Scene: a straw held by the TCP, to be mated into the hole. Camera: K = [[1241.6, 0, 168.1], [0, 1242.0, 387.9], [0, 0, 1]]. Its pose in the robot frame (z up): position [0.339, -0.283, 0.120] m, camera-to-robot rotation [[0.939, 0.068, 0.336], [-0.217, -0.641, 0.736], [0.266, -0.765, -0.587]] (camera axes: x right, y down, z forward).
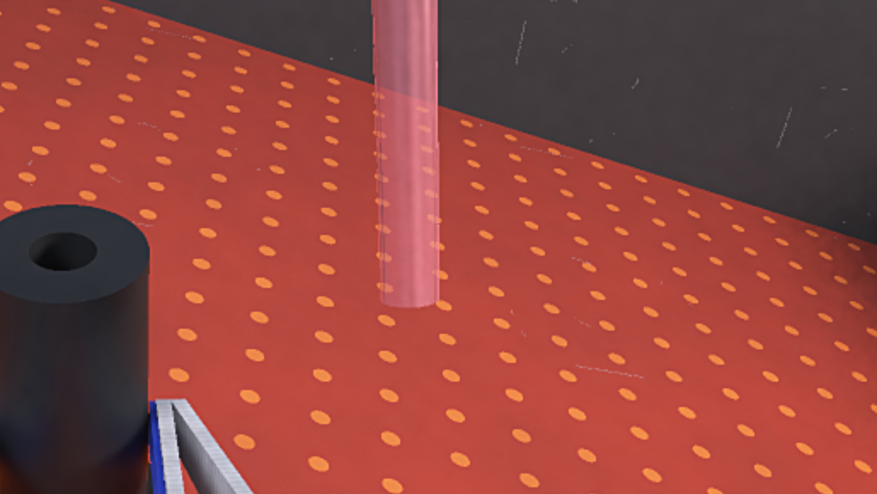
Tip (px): (410, 298)
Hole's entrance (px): (63, 251)
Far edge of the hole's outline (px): (67, 232)
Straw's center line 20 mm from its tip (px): (405, 52)
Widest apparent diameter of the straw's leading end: 59 px
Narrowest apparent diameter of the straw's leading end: 18 px
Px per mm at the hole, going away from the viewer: 6.3
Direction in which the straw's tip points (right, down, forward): [0.09, 0.93, 0.37]
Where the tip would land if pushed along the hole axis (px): (403, 335)
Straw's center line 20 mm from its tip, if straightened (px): (449, 77)

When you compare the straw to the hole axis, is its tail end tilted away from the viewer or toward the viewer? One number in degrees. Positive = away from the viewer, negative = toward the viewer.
19

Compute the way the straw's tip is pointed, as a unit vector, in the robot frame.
[0.27, -0.34, -0.90]

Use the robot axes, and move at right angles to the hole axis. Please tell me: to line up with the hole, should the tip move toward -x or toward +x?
-x

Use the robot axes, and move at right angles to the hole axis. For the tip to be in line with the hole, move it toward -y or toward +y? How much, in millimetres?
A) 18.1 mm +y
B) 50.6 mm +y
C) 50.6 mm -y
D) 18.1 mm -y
A

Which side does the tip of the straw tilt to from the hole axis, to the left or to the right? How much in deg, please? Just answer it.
Right, 7 deg

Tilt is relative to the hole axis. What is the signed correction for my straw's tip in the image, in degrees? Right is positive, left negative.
-7°

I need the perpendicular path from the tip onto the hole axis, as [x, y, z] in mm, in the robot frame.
[-25.6, 18.1, -6.8]

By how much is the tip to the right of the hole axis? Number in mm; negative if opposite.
30.5

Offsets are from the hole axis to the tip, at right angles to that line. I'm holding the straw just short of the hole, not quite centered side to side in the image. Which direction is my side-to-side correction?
Leftward.

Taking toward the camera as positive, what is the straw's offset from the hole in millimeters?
9.8 mm

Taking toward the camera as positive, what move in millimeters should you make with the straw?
-9.8 mm
